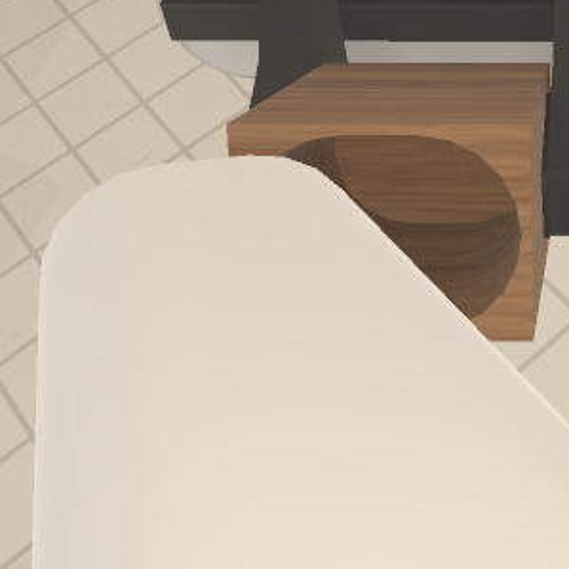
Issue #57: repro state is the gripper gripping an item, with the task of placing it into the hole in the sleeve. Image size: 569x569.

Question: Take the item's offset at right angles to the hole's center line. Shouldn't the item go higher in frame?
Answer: No
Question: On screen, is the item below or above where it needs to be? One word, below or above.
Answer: above
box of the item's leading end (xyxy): [40, 155, 363, 384]
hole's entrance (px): [383, 235]
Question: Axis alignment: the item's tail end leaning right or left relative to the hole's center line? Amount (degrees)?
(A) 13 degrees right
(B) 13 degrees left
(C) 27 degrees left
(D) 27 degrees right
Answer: D
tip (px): [212, 270]
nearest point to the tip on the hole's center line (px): [355, 277]
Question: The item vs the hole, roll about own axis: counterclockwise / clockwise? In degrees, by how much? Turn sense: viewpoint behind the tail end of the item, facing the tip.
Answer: 0 degrees
